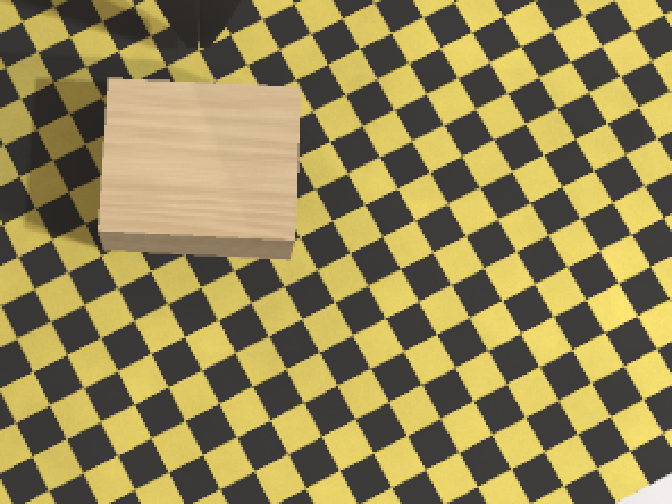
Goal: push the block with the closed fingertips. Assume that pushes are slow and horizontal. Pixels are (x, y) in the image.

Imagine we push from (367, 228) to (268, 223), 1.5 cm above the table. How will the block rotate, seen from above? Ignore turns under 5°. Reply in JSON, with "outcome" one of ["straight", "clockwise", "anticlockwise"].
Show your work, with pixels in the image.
In the image, it goes mostly left.
The center of mass is at (200, 170).
The push's line passes below the center of mass.
Pushing left, below the center of mass, turns it clockwise.
Answer: {"outcome": "clockwise"}
